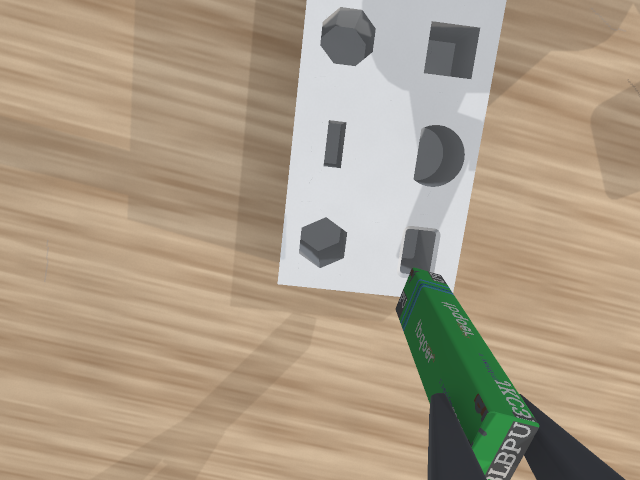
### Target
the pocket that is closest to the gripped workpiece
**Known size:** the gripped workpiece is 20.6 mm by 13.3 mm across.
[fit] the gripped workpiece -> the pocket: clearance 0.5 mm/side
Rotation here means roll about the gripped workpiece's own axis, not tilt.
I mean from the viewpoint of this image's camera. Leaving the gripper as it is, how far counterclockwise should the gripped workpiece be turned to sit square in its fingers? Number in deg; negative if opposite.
17
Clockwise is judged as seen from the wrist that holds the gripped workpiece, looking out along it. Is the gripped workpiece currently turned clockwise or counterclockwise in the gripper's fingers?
clockwise
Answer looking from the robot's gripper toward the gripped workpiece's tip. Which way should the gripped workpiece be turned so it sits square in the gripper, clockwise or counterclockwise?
counterclockwise
